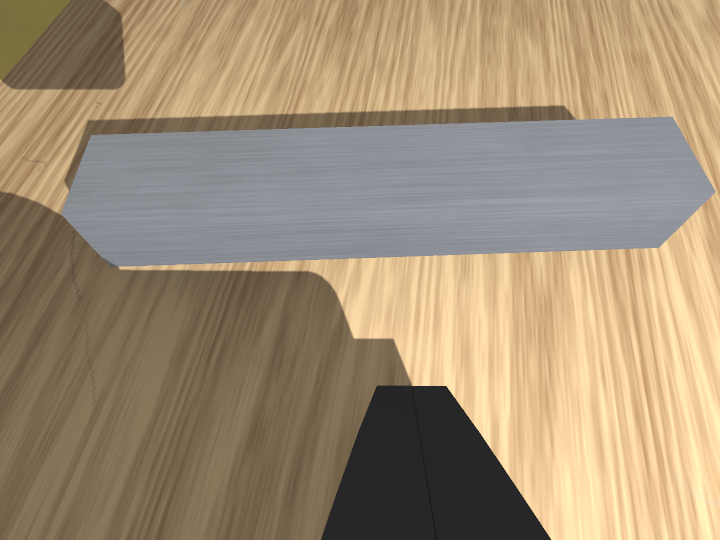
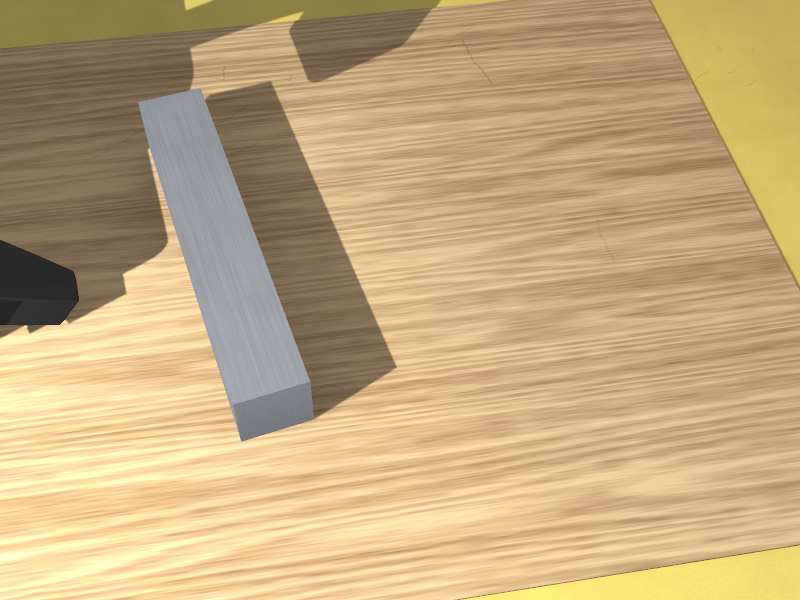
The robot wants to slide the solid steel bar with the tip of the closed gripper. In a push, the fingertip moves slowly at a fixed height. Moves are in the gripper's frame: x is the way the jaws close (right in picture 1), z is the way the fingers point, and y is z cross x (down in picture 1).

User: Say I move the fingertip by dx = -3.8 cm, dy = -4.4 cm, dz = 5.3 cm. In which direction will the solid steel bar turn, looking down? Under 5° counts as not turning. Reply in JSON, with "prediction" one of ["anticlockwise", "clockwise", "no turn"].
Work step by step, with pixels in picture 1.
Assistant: The push goes from (409, 410) to (276, 178).
In picture 1, it goes mostly up.
The center of mass is at (385, 193). Projected to the push's height, it's at (384, 204).
The push's line passes left of the center of mass.
Pushing up, left of the center of mass, turns it clockwise.
Answer: {"prediction": "clockwise"}
